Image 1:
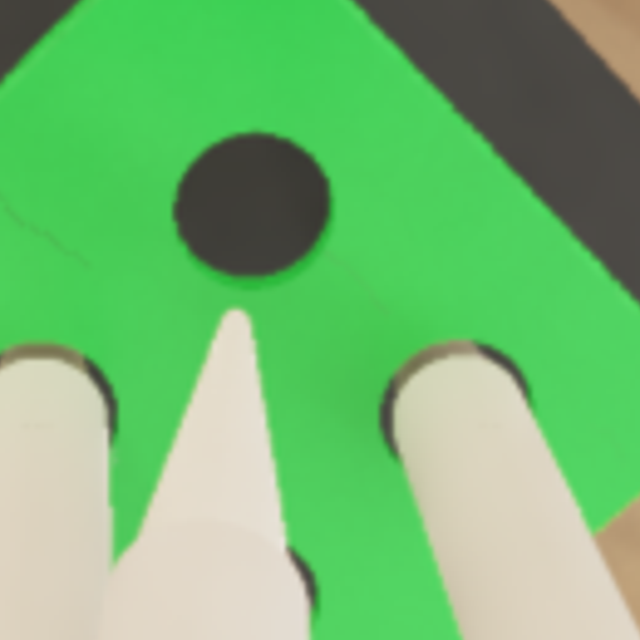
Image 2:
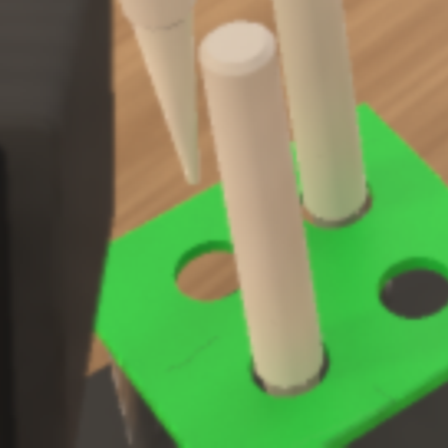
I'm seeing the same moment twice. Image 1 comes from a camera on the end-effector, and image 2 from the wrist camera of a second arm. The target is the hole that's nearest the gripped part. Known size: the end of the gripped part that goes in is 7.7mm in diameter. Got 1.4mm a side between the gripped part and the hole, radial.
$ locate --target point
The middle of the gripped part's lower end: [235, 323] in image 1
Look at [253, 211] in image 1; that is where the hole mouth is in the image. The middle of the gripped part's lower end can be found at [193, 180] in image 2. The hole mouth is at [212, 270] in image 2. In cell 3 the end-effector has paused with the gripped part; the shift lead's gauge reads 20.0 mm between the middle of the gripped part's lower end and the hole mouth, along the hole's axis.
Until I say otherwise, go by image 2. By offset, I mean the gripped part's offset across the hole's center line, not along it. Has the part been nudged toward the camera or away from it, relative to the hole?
Toward it

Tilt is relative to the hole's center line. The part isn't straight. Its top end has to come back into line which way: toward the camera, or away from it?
away

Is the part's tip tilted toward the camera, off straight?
No.
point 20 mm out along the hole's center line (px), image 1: [277, 310]
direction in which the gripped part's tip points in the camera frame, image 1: [0.05, -0.46, 0.89]
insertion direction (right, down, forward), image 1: [-0.05, -0.43, 0.90]
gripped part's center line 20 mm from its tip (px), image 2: [174, 80]
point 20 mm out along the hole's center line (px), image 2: [192, 166]
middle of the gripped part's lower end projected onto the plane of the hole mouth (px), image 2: [213, 284]
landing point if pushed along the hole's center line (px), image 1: [216, 223]
